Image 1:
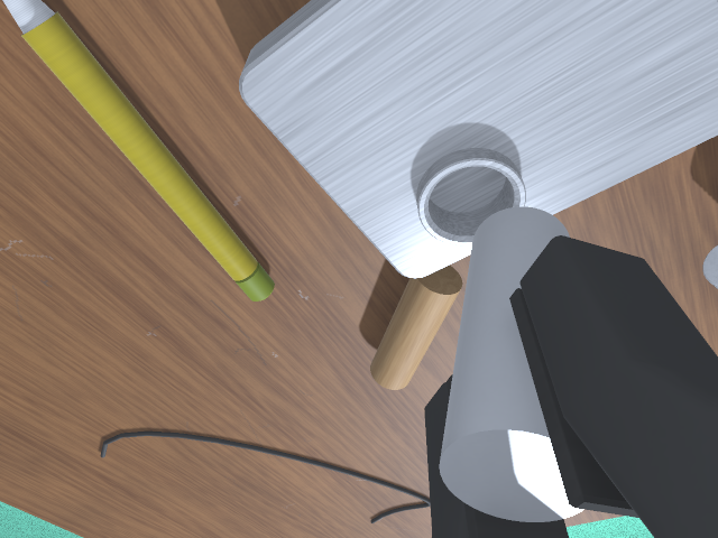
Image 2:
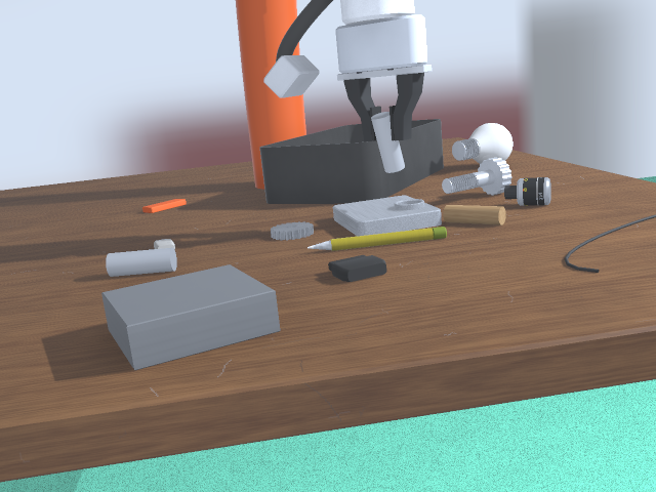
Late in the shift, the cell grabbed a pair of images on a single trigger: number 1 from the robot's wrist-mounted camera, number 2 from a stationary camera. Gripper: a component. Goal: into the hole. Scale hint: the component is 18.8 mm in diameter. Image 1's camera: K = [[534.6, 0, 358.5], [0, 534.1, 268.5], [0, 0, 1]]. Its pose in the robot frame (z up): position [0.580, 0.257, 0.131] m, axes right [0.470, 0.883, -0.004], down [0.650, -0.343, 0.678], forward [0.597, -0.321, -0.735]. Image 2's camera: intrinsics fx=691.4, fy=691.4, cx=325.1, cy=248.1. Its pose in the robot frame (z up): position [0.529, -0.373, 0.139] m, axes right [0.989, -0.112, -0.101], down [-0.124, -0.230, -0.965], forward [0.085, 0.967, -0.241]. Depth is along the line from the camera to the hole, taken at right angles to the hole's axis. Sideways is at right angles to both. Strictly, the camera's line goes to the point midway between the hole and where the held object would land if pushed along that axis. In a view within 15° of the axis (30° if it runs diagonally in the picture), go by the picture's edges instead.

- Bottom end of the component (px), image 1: (520, 248)
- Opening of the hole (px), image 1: (471, 205)
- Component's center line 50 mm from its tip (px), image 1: (515, 465)
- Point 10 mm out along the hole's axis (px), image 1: (477, 230)
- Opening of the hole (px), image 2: (409, 201)
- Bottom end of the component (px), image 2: (395, 168)
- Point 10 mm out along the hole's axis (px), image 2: (408, 191)
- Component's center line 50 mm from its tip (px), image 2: (381, 117)
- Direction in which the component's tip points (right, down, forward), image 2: [0.28, 0.87, 0.41]
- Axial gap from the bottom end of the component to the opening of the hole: 30.8 mm
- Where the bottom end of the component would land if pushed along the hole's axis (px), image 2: (397, 201)
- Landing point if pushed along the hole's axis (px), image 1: (492, 165)

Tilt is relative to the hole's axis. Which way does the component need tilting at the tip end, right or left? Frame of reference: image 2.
Left

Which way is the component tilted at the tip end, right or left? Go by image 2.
Right

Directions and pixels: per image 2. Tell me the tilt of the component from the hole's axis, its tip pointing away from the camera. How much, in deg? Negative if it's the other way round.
12

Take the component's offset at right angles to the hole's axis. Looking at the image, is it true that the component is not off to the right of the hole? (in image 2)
Yes

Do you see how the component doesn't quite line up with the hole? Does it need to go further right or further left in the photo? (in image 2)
It needs to go further right.

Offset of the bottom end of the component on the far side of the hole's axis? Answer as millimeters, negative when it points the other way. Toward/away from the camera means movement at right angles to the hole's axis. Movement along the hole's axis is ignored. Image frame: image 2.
6.5
